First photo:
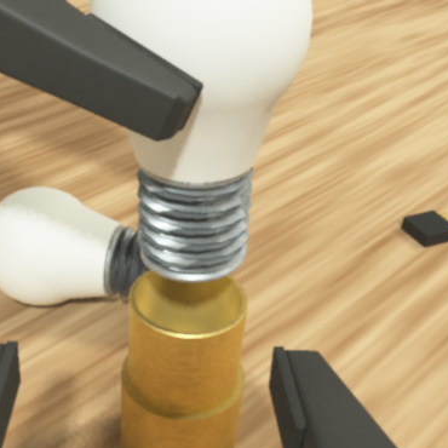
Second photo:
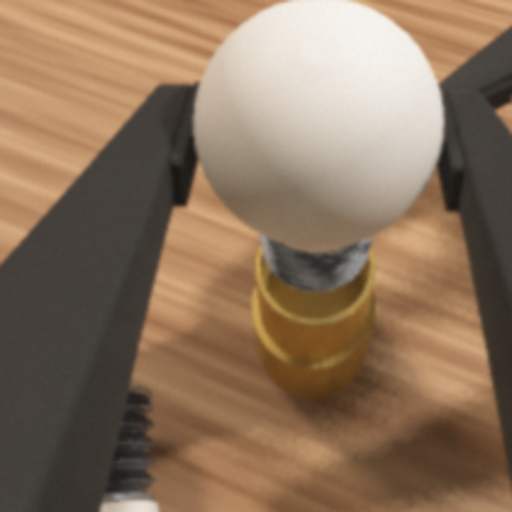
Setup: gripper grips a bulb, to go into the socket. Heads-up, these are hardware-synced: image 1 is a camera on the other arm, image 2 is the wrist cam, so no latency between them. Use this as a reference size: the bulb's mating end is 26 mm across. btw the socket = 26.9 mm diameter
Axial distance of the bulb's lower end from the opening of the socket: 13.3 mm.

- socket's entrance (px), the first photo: [188, 296]
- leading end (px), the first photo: [192, 253]
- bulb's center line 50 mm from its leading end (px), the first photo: [199, 41]
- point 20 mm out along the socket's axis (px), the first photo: [193, 229]
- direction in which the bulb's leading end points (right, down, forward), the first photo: [0.00, 0.80, 0.60]
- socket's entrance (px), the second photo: [315, 263]
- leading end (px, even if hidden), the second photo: [316, 239]
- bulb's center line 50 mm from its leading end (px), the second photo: [318, 130]
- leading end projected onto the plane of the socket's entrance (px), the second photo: [315, 262]
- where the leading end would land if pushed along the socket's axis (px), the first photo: [189, 296]
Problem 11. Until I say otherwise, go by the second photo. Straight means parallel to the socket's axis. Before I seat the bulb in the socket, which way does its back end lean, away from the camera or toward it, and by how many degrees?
Toward the camera, by 2 degrees.
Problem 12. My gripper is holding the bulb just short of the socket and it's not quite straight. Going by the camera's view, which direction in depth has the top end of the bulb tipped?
Toward the camera
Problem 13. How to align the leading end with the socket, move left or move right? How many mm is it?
0.0 mm
